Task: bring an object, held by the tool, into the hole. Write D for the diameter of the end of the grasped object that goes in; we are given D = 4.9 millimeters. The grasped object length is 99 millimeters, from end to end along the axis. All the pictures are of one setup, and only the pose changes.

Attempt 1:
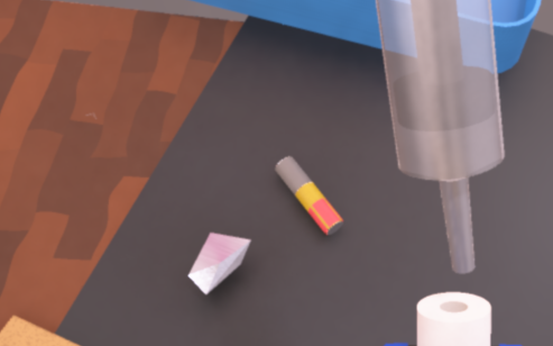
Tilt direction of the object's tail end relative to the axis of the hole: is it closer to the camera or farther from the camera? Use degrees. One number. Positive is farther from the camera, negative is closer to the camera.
-10

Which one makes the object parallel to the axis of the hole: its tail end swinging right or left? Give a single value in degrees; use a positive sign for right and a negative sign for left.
6

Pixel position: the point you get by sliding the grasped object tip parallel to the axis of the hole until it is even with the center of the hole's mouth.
[463, 315]

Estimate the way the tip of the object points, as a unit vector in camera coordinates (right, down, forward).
[0.11, 0.95, 0.31]

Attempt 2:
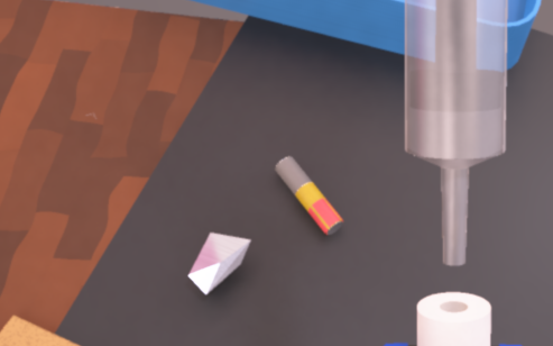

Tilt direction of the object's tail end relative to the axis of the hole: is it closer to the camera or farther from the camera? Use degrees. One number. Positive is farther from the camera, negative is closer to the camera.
0

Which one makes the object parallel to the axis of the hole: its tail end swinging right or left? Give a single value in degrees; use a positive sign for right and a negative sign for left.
0

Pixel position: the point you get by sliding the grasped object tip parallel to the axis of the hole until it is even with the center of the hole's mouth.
[453, 306]

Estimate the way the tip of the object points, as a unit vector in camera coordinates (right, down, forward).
[-0.01, 0.99, 0.13]

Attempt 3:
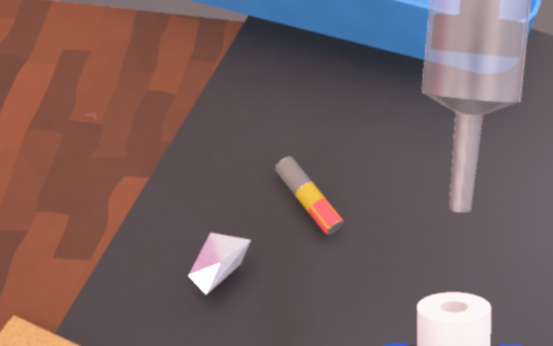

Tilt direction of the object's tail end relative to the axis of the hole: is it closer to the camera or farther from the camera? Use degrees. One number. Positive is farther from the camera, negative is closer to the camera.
3

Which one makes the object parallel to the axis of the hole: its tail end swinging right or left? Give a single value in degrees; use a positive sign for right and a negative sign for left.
-5

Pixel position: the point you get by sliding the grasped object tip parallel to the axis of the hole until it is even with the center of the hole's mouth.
[458, 303]

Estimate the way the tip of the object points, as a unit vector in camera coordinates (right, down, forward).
[-0.09, 0.99, 0.09]

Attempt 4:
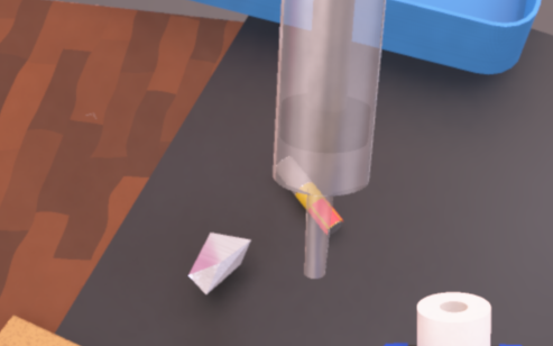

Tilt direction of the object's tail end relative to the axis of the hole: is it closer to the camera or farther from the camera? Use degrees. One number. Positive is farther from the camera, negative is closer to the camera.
-10

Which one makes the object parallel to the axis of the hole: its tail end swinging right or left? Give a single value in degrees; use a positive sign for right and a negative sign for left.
-6

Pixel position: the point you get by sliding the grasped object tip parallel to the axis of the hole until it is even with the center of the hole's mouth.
[315, 286]

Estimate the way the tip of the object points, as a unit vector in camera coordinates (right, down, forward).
[-0.12, 0.95, 0.30]

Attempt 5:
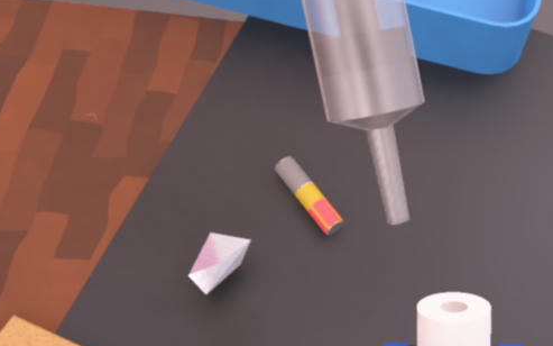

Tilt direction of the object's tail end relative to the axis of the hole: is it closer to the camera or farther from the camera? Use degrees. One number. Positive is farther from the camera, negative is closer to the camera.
2

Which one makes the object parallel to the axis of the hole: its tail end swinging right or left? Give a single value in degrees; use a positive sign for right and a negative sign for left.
11

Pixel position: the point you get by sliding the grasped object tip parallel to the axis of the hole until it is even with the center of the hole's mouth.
[398, 301]

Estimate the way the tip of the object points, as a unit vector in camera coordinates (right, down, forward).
[0.19, 0.98, 0.10]

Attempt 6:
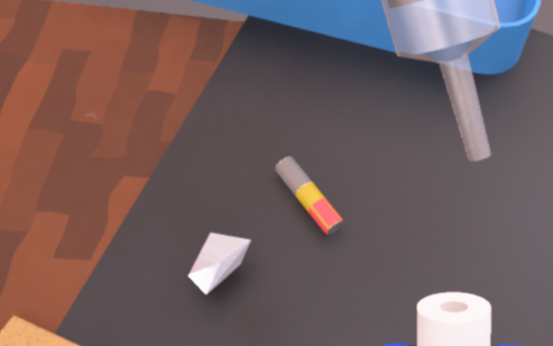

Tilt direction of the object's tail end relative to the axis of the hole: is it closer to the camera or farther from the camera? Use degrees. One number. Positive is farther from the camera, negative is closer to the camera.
-5

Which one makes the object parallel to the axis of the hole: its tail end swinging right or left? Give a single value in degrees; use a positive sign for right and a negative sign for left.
15

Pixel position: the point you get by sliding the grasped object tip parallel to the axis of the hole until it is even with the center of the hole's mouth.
[477, 315]

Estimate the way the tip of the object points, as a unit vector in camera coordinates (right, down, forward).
[0.26, 0.94, 0.21]

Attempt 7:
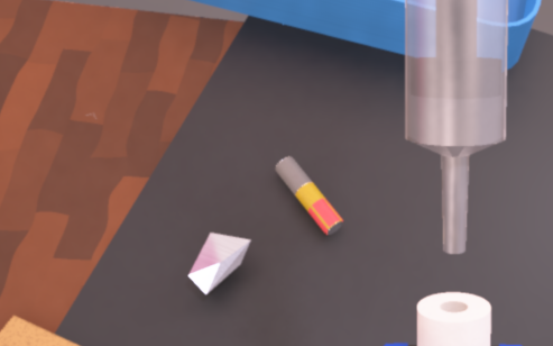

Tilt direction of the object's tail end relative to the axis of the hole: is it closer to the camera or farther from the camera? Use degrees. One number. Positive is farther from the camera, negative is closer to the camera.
0

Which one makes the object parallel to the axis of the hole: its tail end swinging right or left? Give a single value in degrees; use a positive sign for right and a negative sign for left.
0

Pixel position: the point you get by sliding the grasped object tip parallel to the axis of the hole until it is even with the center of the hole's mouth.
[453, 306]

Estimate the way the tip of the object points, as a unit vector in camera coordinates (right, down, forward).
[-0.01, 0.99, 0.13]

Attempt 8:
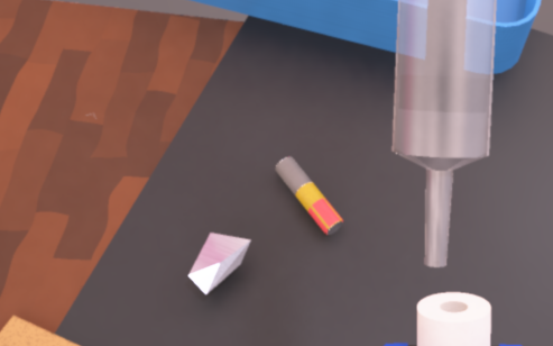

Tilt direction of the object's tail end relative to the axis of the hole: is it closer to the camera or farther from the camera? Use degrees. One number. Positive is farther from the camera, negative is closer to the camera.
5

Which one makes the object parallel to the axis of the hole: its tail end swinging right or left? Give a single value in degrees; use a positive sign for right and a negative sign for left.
-2

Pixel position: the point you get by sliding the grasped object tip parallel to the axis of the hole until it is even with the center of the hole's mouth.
[435, 302]

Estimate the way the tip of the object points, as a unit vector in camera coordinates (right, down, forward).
[-0.05, 1.00, 0.05]
